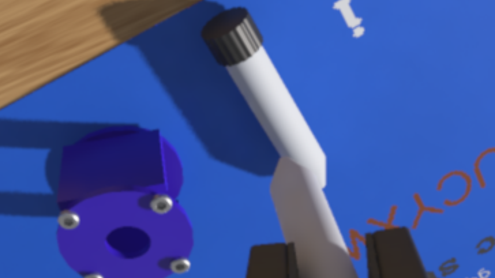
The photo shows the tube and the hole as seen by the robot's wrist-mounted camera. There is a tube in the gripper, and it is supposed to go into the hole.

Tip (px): [284, 160]
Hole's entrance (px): [128, 242]
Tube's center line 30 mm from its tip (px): [317, 250]
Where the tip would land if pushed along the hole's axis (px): [281, 151]
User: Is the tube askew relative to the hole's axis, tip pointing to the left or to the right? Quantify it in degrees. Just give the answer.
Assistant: Right, 1.0 deg
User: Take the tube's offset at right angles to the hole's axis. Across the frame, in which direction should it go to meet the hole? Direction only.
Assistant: left
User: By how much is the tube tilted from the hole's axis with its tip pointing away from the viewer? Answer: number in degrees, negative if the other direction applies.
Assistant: -0.3
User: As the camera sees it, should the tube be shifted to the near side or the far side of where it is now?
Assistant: the far side
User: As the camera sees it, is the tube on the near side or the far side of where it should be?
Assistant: the near side
